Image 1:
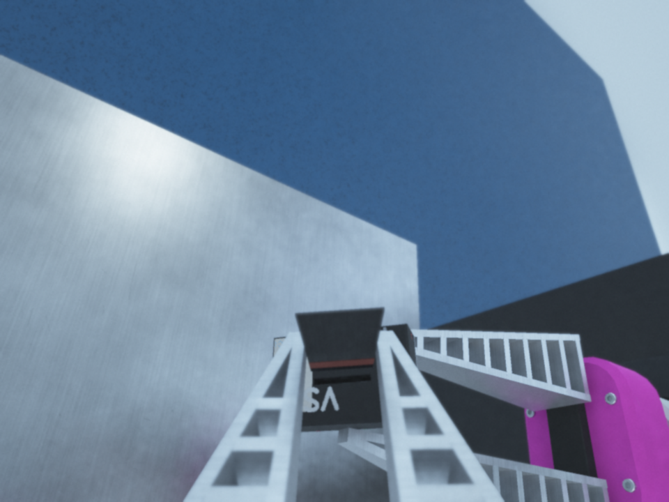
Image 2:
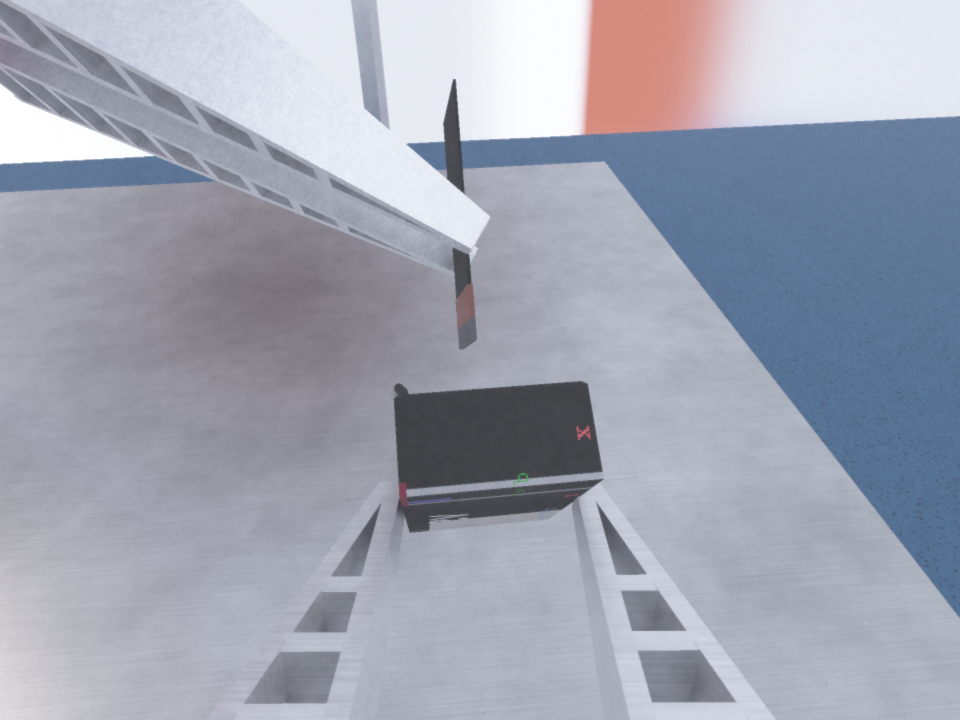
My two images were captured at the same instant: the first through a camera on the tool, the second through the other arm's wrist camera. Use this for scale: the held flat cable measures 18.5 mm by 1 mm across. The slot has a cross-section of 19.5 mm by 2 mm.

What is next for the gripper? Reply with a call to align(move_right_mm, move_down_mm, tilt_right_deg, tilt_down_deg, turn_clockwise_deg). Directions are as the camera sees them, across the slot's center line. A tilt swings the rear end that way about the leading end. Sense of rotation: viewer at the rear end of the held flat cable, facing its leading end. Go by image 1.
align(-4.6, 0.2, -17, 0, 3)

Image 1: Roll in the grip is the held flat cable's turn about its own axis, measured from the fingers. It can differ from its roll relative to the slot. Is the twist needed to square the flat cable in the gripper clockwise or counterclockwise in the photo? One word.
clockwise

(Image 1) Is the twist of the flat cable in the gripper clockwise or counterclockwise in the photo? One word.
counterclockwise
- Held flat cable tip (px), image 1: (341, 367)
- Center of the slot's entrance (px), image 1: (341, 379)
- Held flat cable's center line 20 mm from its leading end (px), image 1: (341, 349)
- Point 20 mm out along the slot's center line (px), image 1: (321, 365)
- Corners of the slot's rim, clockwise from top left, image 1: (313, 378), (370, 374), (370, 380), (313, 384)
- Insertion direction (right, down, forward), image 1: [0.31, 0.45, 0.84]
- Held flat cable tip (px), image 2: (467, 345)
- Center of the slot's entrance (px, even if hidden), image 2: (472, 425)
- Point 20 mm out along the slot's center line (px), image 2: (462, 328)
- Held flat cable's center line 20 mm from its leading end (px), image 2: (459, 242)
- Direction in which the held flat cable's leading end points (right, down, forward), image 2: [0.08, 0.99, -0.06]
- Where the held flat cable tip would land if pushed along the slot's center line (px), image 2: (475, 418)
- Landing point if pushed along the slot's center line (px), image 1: (354, 378)
